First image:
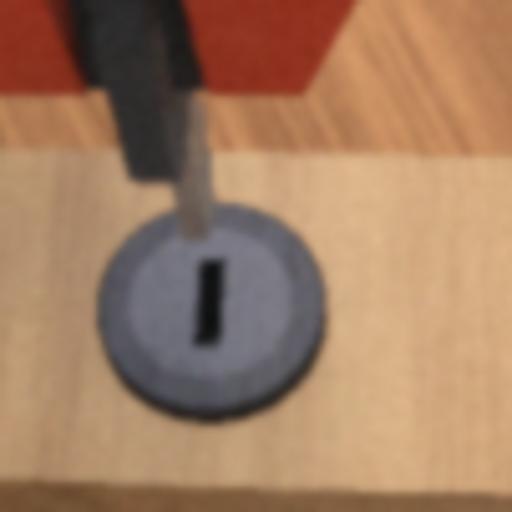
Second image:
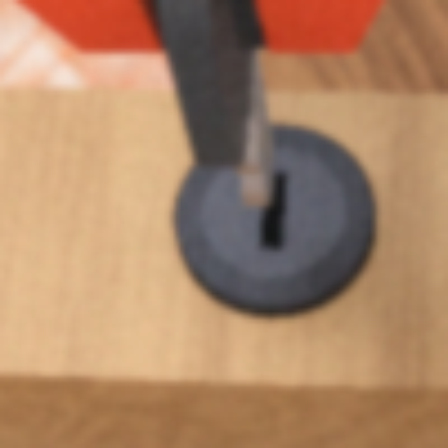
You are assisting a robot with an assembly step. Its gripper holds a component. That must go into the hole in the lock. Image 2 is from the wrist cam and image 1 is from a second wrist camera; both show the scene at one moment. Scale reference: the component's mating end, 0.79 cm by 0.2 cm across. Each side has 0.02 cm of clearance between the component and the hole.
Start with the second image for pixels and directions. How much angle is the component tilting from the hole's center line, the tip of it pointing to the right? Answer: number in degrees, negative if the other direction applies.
0
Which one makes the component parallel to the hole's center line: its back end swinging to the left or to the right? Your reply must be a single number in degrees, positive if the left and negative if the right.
0
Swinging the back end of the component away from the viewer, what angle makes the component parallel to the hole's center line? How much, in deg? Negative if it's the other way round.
0
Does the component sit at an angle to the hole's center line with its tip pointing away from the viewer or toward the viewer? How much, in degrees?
0 degrees
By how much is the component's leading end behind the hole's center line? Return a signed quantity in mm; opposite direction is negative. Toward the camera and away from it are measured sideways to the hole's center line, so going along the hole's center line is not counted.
-2.7
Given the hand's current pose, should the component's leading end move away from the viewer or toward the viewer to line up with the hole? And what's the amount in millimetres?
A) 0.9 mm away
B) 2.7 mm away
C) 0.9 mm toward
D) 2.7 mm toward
B
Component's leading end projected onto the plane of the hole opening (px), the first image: (212, 272)
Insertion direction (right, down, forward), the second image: [-0.01, 0.46, 0.89]
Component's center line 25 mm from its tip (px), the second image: (231, 34)
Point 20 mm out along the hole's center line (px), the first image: (187, 187)
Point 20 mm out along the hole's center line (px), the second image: (254, 107)
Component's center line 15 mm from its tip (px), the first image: (182, 114)
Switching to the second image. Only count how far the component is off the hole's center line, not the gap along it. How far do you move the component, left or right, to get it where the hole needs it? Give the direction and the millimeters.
0.7 mm right
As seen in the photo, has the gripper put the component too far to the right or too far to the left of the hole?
It has put it too far to the left.
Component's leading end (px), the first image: (201, 212)
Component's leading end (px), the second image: (261, 185)
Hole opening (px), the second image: (273, 211)
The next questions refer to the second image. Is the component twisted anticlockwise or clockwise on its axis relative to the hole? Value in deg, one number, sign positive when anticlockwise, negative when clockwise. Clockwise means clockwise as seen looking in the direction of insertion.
1
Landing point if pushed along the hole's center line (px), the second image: (271, 237)
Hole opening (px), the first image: (210, 301)
